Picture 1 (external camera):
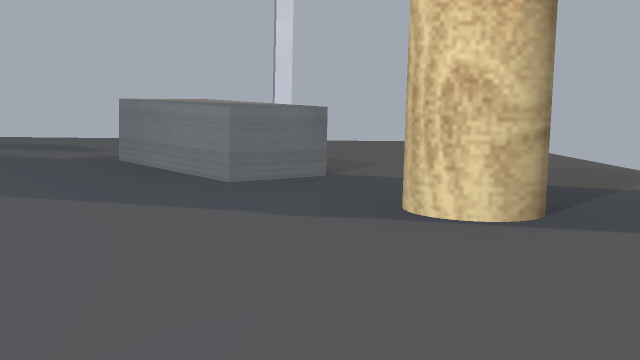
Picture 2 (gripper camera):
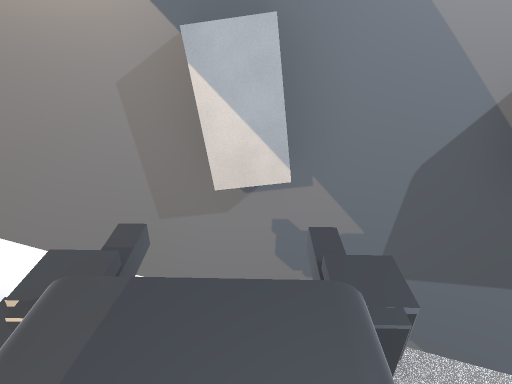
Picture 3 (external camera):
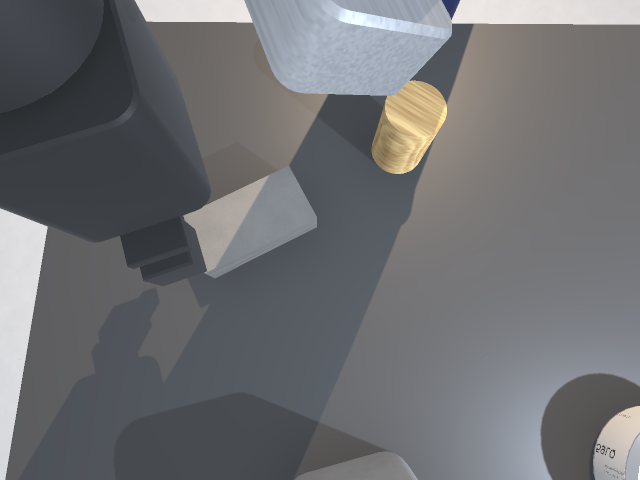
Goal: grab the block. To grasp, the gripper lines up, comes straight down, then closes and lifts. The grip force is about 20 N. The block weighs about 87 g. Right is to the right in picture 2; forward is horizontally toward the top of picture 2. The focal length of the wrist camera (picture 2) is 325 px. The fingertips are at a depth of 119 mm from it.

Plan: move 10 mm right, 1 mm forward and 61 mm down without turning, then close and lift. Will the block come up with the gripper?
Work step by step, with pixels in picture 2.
Open fingertips: [201, 164] and [310, 166]
Their height above the table: 32 mm
Way in: clear.
Between the pads: nothing. They close 6 mm short of it.
Answer: No.
